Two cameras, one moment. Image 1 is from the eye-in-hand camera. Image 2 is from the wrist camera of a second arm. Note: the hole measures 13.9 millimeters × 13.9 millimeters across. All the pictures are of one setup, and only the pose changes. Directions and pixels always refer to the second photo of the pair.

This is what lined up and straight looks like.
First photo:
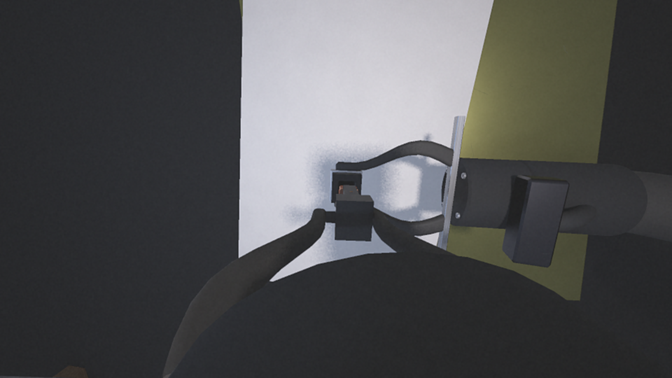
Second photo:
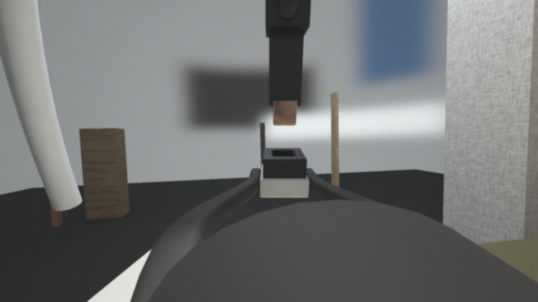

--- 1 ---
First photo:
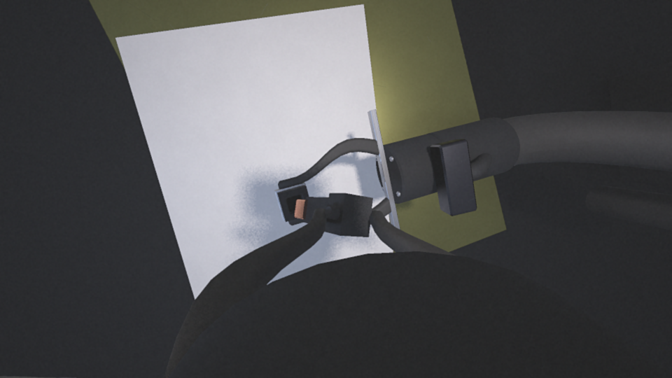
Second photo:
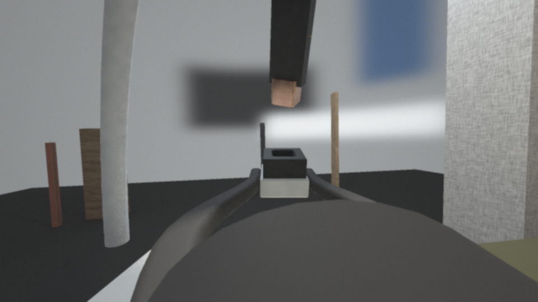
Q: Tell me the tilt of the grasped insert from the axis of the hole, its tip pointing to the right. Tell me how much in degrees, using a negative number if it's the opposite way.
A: -3

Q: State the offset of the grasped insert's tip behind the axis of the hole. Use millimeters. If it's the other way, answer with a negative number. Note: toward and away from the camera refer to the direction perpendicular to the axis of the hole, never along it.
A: -1.6

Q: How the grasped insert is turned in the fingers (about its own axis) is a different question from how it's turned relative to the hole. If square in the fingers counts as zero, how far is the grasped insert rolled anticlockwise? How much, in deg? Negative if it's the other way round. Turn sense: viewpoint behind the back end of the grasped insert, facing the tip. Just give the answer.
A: -6

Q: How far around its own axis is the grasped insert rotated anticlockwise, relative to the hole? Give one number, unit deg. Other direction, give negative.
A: -25
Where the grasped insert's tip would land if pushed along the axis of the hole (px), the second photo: [284, 153]

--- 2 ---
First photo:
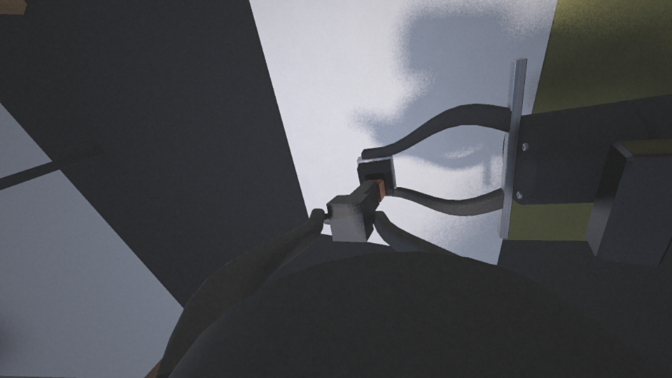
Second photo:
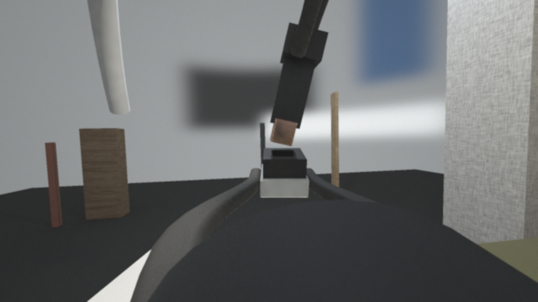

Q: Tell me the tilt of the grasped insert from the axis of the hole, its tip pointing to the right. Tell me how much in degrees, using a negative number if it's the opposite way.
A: -12

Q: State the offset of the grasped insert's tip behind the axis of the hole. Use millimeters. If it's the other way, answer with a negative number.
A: -0.5

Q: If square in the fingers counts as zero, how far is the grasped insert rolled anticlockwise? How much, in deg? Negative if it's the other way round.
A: 13

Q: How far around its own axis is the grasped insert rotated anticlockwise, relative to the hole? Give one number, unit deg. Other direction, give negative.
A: 1
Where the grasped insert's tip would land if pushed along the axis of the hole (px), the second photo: [280, 153]

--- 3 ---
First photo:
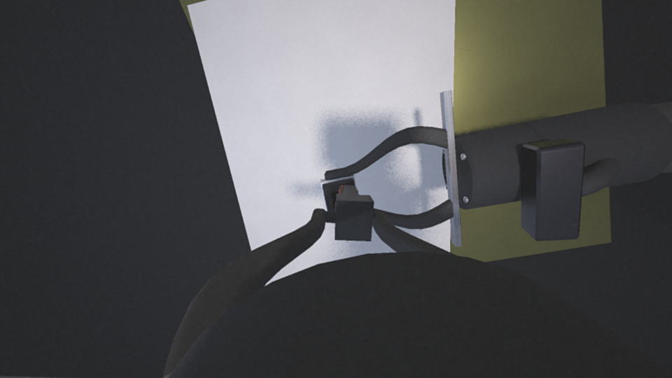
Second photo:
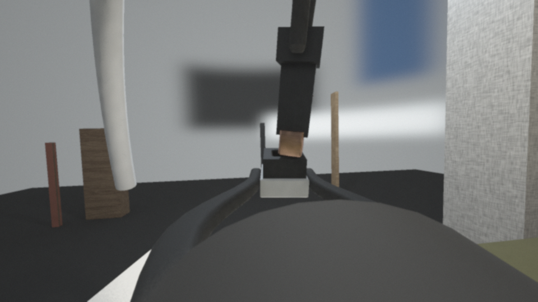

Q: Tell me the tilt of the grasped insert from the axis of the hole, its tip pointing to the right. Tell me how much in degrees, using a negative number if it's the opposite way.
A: -3

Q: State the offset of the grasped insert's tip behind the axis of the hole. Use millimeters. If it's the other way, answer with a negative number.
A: -5.4

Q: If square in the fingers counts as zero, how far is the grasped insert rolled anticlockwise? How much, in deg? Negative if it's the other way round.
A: 0

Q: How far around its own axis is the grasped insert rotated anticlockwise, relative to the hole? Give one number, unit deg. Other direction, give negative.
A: -14
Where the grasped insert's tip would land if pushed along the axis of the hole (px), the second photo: [290, 155]

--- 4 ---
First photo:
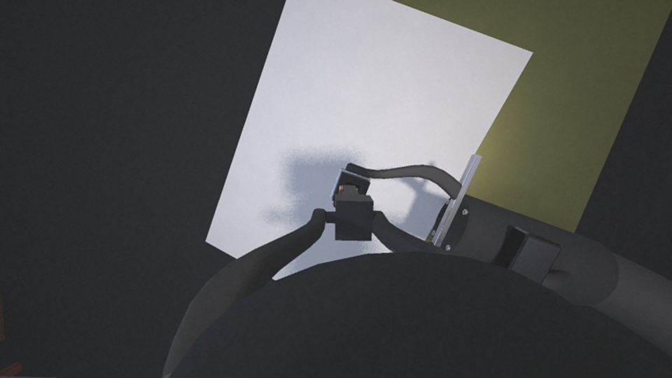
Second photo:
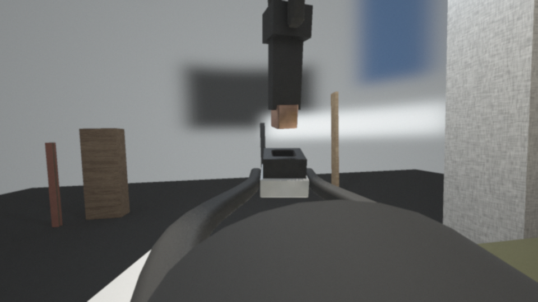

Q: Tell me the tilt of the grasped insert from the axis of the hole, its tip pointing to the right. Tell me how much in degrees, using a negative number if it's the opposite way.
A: 0

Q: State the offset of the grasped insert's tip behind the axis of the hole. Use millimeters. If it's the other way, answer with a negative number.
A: 4.5

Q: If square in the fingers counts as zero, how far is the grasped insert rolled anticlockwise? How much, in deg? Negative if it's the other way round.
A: 1

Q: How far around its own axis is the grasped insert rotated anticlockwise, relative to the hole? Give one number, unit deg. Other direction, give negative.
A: 18
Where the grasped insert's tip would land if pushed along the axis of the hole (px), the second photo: [283, 151]
